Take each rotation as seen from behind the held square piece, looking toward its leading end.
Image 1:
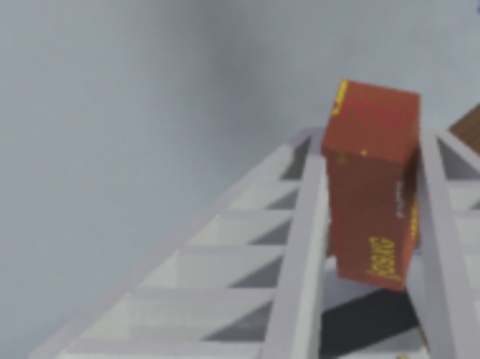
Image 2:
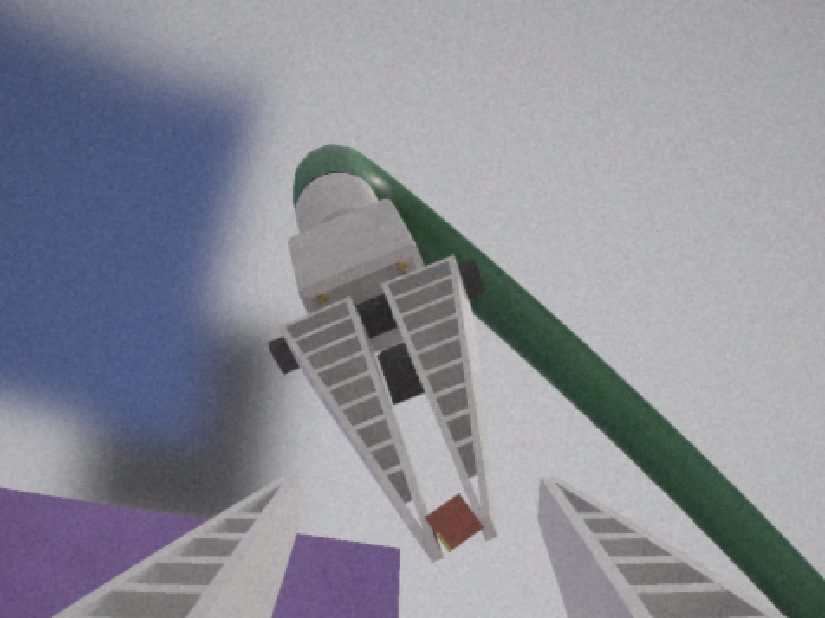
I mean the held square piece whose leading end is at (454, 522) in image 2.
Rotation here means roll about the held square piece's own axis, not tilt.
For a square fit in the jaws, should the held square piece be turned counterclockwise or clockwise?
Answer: Counterclockwise
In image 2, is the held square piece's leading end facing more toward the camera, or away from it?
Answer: Toward
